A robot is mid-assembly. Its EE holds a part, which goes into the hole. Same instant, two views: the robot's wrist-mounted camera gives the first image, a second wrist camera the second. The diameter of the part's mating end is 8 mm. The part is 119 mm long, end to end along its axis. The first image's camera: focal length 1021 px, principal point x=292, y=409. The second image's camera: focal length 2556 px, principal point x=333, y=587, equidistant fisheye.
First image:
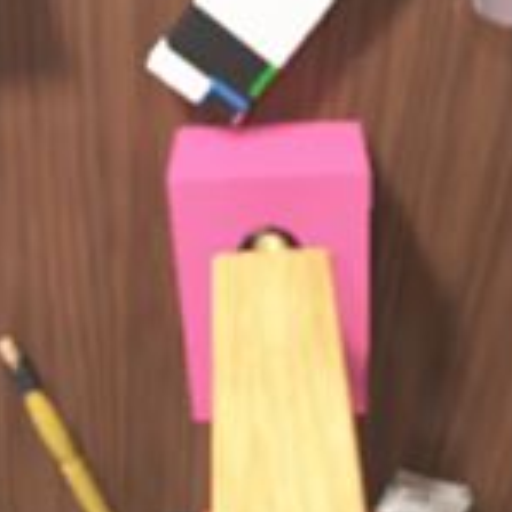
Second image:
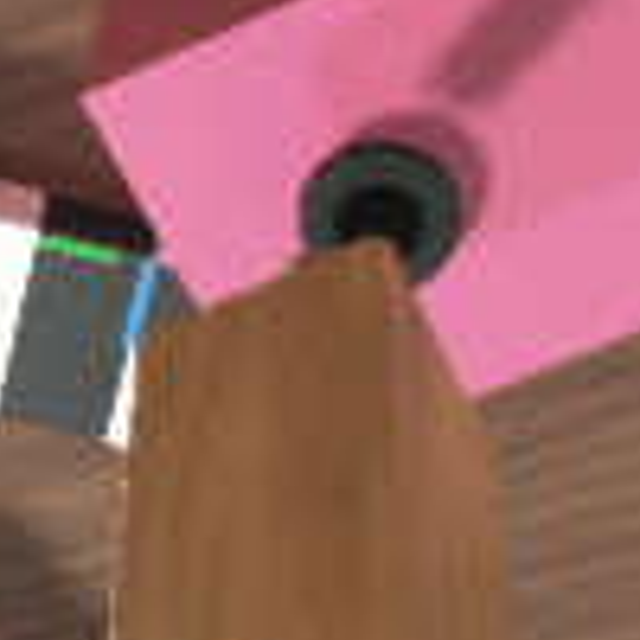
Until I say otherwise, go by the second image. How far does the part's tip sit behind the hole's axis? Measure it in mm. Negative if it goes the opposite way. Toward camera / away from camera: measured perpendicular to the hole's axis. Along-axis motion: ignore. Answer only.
2

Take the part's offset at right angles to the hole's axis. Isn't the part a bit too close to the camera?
No

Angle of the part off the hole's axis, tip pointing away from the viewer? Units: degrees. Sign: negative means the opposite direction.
2

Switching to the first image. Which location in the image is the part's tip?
x=270, y=249

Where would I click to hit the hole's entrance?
x=270, y=260

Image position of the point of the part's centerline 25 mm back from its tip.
x=274, y=305

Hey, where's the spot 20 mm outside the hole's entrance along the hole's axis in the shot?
x=270, y=301

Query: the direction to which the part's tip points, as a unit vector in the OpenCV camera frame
[-0.05, -0.60, 0.80]

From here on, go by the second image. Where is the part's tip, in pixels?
x=313, y=286

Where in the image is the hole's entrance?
x=379, y=225

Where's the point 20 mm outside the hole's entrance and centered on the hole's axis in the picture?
x=384, y=319

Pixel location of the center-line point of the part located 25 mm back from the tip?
x=314, y=406

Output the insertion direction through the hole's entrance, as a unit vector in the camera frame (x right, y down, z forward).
[0.00, -0.56, 0.83]

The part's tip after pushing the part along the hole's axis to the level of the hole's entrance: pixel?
x=313, y=248

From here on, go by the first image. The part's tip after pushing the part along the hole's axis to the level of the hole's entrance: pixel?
x=270, y=234
